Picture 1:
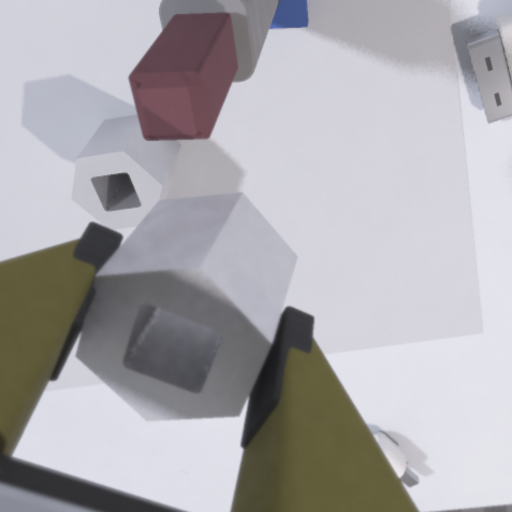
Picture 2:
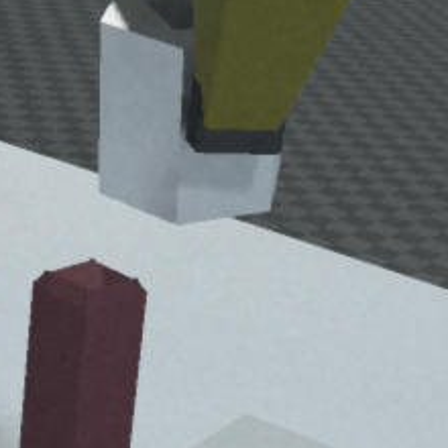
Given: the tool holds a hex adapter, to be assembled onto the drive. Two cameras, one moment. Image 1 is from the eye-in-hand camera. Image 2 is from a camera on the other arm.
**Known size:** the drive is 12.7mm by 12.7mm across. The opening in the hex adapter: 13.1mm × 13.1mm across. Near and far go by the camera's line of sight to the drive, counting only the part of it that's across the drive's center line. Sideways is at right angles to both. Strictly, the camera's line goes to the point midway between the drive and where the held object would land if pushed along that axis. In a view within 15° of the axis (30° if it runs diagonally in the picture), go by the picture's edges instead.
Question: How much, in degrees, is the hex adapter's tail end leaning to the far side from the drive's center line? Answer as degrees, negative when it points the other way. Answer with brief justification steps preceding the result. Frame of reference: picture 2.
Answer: Leading end at [191, 180]
10 mm back along its center line: [193, 125]
If it were straight, that would be at [198, 122]
The difference has a component of 2.6 px to the near side
At about 1.78 px/mm, that's 2.6 / 1.78 = 1.5 mm
Its tail end leans asin(1.5 / 10) = 9° that way, so its leading end points to the far side
Final answer: -9
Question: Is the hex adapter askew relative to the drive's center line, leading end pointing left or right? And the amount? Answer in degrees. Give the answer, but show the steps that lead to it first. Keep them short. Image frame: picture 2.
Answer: Leading end at [191, 180]
10 mm back along its center line: [193, 125]
If it were straight, that would be at [198, 122]
The difference has a component of 4.2 px left
At about 6.24 px/mm, that's 4.2 / 6.24 = 0.7 mm
Its tail end leans asin(0.7 / 10) = 4° that way, so its leading end points right
Final answer: right, 4°
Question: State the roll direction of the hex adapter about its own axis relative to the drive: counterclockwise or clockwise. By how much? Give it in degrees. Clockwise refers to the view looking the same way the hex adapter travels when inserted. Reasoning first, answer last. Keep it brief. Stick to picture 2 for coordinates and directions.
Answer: Across its leading end, its midline runs from [104, 193] to [273, 168]
Matched to the drive, that would run from [125, 209] to [251, 153]
So it's rolled about 25° clockwise
Final answer: clockwise, 25°
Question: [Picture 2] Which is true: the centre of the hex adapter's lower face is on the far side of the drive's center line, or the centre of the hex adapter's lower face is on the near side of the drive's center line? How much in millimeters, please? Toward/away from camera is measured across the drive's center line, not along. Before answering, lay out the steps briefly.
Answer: Picture 2: leading end at [191, 180], drive at [91, 274]
Picture 1: leading end at [217, 262], drive at [168, 111]
Let g be the gap along the axis, d the offset away from picture 2's camera, and s the offset to the right in picture 2
s ≈ 13.8 mm
In picture 2 it looks 16.7 mm out along the axis: 0.92 g + 0.38 d - 0.01 s = 16.7
In picture 1 it looks 21.0 mm across the axis (right is positive): 0.98 d - 0.18 s = 21.0
Solving: g = 8.4 mm, d = 24.0 mm
Final answer: far side, 24.0 mm
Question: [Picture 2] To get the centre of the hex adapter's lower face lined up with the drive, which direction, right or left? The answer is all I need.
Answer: left
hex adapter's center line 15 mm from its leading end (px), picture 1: [196, 302]
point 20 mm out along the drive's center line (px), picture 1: [137, 165]
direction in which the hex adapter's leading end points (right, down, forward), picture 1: [0.08, -0.49, 0.87]
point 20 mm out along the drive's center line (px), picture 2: [103, 147]
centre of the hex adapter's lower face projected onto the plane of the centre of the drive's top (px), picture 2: [185, 228]
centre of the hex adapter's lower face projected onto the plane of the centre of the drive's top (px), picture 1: [224, 237]
